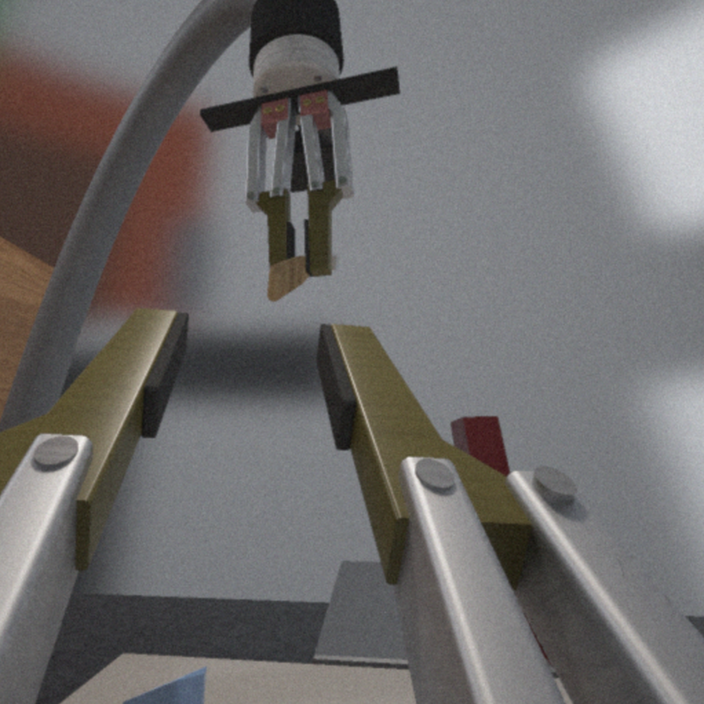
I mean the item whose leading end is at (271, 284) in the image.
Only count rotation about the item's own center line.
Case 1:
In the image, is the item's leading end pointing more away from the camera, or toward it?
Toward
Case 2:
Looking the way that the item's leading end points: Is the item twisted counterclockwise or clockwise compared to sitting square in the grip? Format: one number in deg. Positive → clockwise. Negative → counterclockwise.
-13
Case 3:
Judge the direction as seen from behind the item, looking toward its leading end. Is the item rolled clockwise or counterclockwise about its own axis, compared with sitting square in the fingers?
Counterclockwise
